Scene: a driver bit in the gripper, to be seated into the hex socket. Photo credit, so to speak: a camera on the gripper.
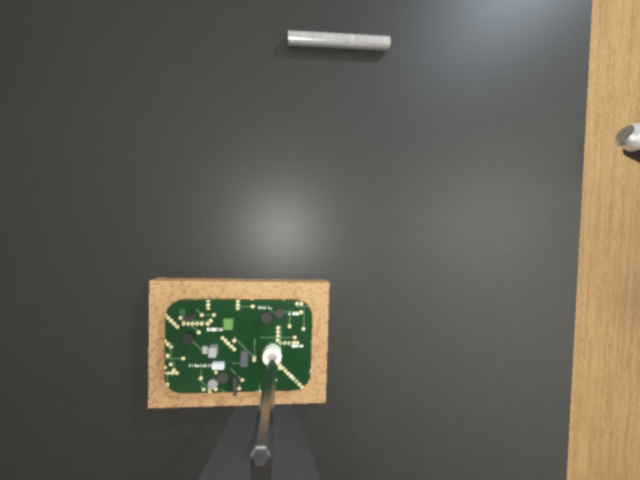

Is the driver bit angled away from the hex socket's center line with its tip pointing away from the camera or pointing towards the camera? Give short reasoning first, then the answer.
If it were straight, the driver bit would be seen about 23° from end-on
It's seen about 17° from end-on
Its tail end leans 23 - 17 = 6° towards the camera, so its tip points away from the camera
So: Away

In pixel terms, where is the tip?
(271, 364)

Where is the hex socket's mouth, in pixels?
(271, 357)

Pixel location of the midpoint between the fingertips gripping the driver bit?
(265, 414)

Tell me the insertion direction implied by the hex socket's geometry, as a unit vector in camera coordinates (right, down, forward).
[-0.11, -0.04, 0.99]

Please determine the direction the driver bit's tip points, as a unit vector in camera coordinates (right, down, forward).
[-0.10, 0.08, 0.99]

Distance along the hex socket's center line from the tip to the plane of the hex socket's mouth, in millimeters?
12.5 mm

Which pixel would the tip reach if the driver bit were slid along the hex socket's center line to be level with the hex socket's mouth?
(272, 355)

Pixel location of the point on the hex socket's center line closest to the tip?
(271, 367)
